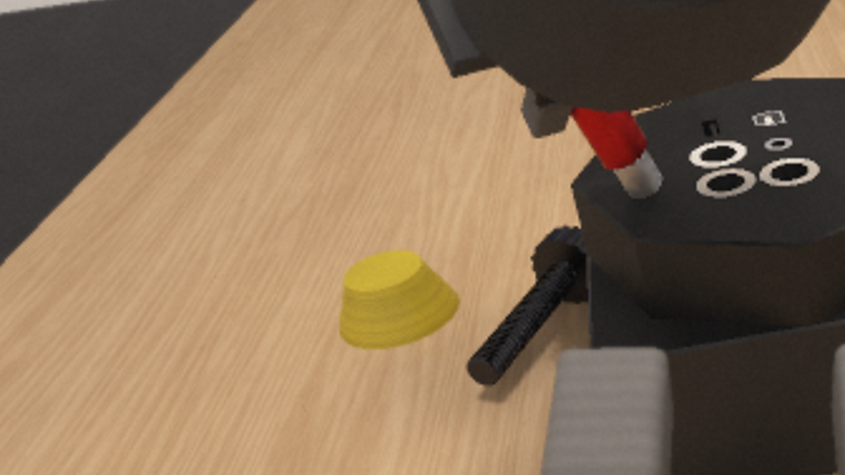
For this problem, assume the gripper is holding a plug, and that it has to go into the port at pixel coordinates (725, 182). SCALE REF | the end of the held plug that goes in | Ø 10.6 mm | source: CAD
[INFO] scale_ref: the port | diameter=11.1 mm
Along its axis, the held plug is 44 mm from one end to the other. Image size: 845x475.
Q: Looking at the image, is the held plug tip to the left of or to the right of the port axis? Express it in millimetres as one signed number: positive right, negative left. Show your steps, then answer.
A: Tip at (647, 189), port at (725, 182)
Gap along the axis ≈ 1.6 mm
Pushed straight in, it lands at (648, 194)
Its miss has a component of 77.8 px left
Scale that way ≈ 3.56 px/mm
Offset = 77.8 / 3.56 = 21.9 mm
Final answer: -21.9

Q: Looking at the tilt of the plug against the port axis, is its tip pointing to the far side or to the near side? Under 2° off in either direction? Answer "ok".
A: far side

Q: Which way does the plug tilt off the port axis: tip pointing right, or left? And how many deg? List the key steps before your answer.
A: Tip at (647, 189)
20 mm back along its center line: (614, 134)
If it were straight, that would be at (634, 121)
The difference has a component of 21.9 px left
At about 3.75 px/mm, that's 21.9 / 3.75 = 5.8 mm
Its upper end leans asin(5.8 / 20) = 17° that way, so its tip points right
Final answer: right, 17°
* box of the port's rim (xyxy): [706, 173, 745, 192]
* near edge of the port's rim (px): (727, 191)
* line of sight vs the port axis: 64°
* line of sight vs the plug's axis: 56°
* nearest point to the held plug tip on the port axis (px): (725, 177)
